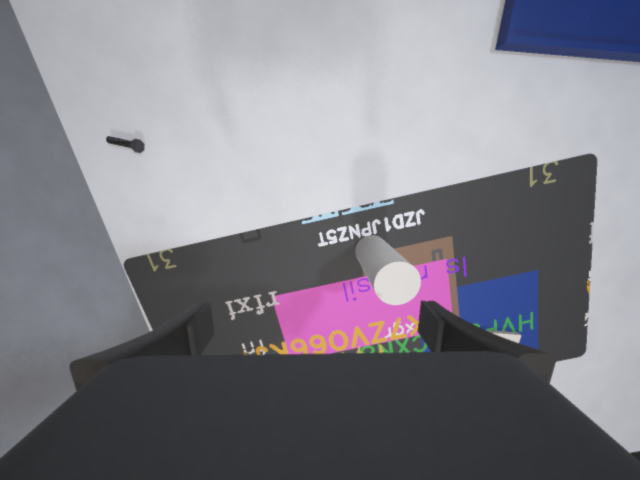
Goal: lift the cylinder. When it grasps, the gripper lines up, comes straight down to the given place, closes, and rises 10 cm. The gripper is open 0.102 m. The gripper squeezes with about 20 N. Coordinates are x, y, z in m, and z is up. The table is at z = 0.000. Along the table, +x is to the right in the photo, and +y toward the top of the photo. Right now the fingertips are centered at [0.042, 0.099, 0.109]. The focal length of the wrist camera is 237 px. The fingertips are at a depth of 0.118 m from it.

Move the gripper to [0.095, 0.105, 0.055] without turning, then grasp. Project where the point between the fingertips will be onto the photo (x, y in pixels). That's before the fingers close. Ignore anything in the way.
[389, 266]

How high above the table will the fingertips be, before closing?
0.055 m

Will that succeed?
Yes

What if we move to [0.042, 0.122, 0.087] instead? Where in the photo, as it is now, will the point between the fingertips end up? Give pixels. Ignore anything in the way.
[316, 258]

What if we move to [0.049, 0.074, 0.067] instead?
[325, 315]

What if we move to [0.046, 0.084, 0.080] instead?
[322, 312]

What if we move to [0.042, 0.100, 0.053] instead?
[316, 272]
